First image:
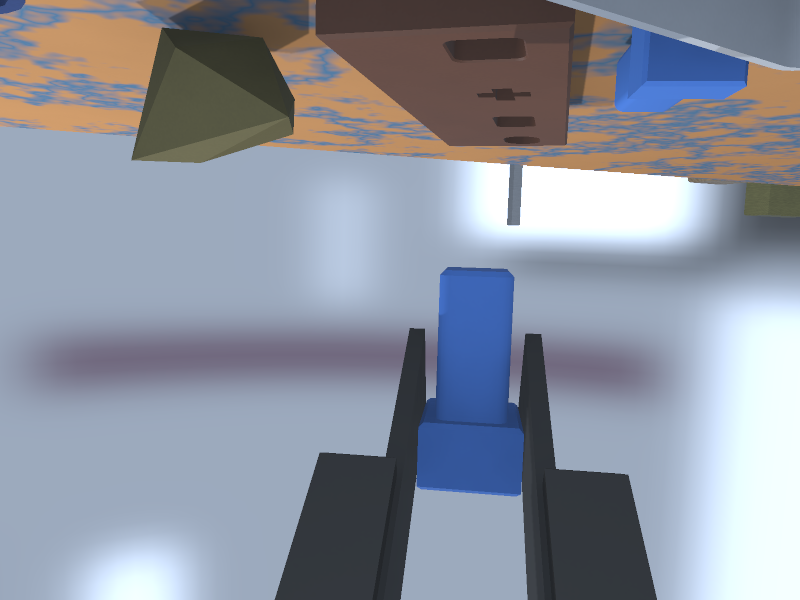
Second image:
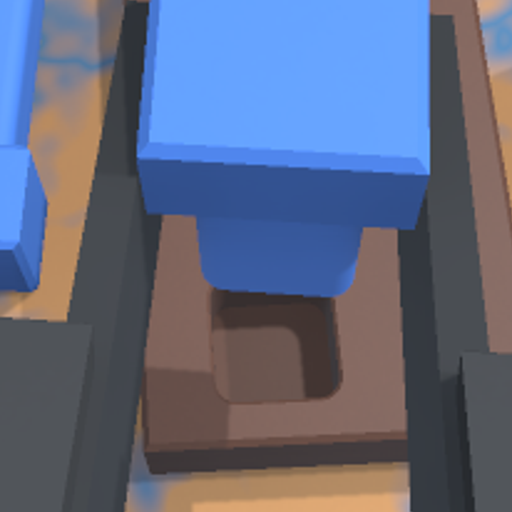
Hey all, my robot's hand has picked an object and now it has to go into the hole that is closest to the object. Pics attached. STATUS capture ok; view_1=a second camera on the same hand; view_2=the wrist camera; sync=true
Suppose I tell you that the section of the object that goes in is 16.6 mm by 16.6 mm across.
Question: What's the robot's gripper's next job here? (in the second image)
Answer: Roll the object 7.3° counterclockwise, as seen from its back end. Then push it straight in.
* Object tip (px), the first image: [477, 269]
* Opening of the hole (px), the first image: [486, 51]
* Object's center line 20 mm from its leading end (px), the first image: [473, 353]
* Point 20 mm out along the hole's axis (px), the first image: [482, 142]
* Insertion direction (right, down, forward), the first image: [0.03, -0.99, -0.11]
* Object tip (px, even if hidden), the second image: [278, 222]
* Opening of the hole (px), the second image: [273, 336]
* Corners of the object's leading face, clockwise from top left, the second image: [218, 157], [345, 164], [343, 290], [210, 281]
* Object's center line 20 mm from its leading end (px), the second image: [281, 157]
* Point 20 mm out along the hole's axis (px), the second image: [275, 296]
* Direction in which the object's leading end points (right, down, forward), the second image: [0.09, 0.48, 0.87]
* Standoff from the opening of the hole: 49.0 mm
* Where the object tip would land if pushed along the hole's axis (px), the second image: [273, 336]
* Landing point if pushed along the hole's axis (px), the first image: [486, 51]
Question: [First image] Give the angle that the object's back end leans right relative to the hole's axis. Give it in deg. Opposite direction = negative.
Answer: +0.2
